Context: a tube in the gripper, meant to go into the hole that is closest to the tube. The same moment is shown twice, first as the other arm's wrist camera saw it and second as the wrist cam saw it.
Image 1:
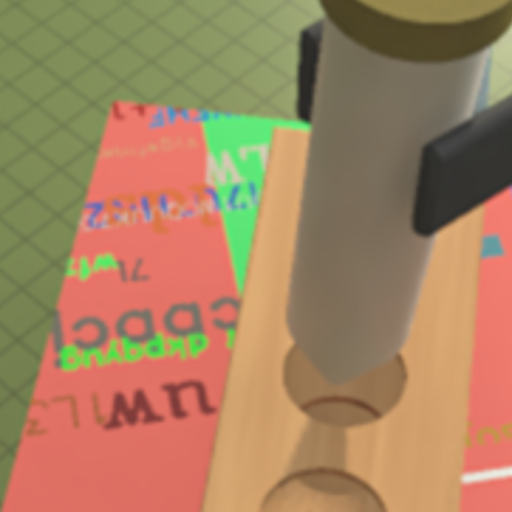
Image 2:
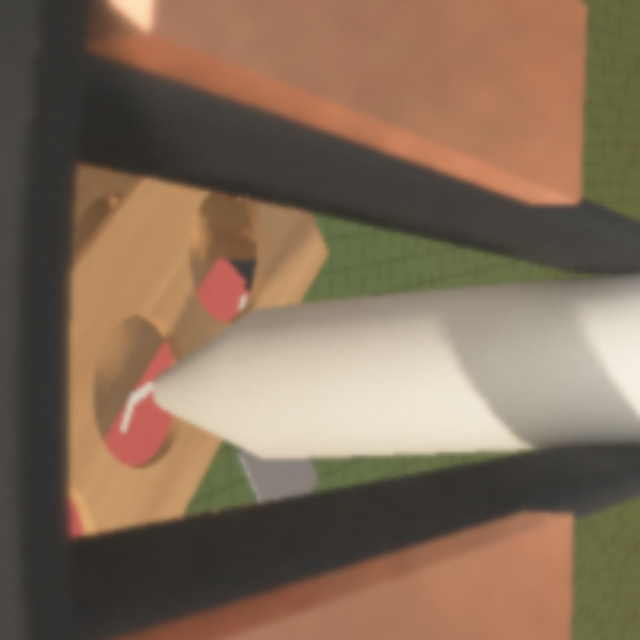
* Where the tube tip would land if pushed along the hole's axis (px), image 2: (150, 390)
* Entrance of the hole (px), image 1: (344, 374)
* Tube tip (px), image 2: (163, 390)
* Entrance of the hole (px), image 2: (142, 391)
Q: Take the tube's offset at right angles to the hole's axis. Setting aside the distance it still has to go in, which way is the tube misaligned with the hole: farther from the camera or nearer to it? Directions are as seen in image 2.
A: Farther
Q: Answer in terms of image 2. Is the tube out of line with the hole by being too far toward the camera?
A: No
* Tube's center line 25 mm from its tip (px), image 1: (355, 283)
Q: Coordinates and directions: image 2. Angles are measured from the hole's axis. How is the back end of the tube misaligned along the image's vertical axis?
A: Tilted up
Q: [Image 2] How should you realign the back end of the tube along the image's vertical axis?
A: Tilt it down
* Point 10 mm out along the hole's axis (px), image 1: (348, 337)
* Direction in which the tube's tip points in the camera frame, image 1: [-0.06, 0.47, 0.88]
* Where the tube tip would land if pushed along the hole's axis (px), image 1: (336, 379)
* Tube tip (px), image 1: (336, 372)
